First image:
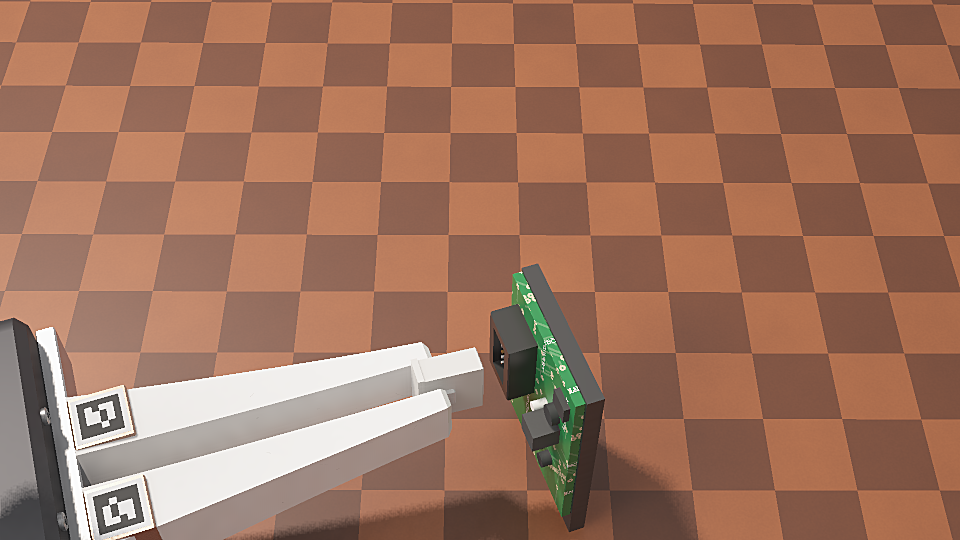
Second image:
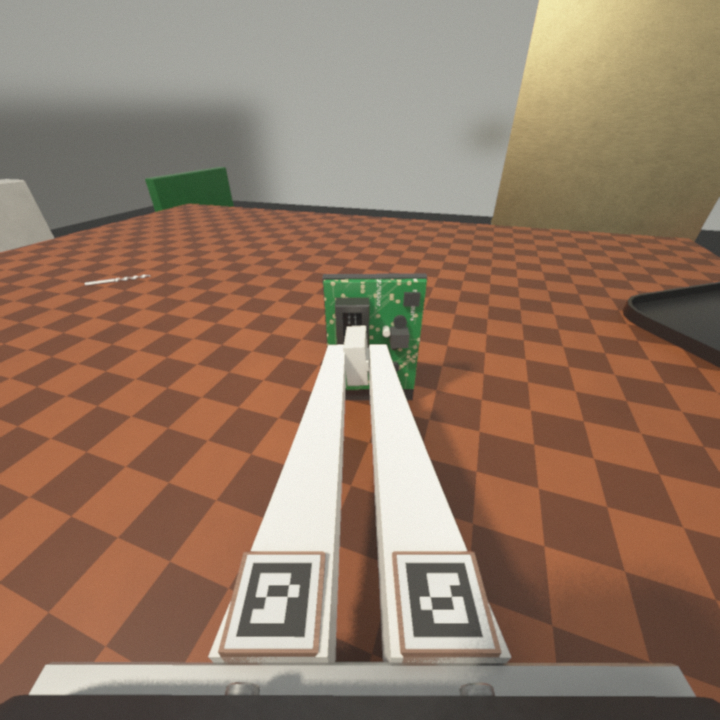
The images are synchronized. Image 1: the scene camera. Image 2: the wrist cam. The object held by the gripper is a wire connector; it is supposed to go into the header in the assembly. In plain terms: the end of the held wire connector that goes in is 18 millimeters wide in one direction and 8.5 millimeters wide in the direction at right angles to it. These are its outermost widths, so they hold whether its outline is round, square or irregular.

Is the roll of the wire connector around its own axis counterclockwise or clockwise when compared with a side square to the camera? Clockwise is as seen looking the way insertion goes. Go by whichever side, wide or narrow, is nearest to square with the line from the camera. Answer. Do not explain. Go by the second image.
counterclockwise
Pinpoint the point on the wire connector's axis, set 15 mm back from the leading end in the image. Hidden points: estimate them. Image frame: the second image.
(356, 360)
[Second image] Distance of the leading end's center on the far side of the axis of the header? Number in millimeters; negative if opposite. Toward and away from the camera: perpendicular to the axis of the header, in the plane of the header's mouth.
3
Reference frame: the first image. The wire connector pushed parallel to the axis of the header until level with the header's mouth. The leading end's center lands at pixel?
(501, 370)
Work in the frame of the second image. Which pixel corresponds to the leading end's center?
(358, 342)
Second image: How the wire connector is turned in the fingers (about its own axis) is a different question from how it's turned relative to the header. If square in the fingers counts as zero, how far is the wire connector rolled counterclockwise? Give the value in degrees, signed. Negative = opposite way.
5
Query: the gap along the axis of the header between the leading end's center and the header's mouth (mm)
7
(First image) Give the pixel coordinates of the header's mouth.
(498, 357)
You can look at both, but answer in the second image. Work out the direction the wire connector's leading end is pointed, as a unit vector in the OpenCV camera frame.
[0.06, -0.55, 0.83]
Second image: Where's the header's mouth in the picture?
(352, 329)
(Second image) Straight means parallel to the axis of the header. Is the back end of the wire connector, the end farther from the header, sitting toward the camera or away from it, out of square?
Toward the camera
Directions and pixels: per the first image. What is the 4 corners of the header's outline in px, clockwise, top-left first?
(493, 327), (504, 351), (503, 385), (492, 362)
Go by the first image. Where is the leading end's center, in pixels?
(479, 376)
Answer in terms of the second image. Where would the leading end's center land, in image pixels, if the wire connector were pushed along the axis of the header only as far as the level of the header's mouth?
(358, 335)
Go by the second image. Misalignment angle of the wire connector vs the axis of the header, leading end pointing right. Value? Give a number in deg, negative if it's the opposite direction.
3
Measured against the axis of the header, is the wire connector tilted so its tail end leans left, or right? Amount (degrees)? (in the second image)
3 degrees left
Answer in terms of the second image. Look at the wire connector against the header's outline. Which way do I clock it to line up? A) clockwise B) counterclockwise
A
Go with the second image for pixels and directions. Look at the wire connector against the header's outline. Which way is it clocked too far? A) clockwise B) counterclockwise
B
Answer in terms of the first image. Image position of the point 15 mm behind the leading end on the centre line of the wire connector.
(431, 387)
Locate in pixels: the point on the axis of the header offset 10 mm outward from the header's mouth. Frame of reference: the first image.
(467, 366)
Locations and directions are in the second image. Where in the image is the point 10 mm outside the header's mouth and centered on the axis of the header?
(352, 340)
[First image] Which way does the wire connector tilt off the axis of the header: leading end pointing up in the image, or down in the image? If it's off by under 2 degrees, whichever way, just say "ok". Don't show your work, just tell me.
down
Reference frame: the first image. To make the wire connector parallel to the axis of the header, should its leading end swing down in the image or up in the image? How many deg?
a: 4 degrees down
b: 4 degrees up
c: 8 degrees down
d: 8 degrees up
b
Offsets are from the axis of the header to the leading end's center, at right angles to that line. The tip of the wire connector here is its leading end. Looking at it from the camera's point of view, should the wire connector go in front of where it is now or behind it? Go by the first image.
front
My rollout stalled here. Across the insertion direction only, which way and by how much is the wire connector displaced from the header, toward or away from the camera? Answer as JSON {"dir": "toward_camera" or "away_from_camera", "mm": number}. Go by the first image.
{"dir": "away_from_camera", "mm": 1}
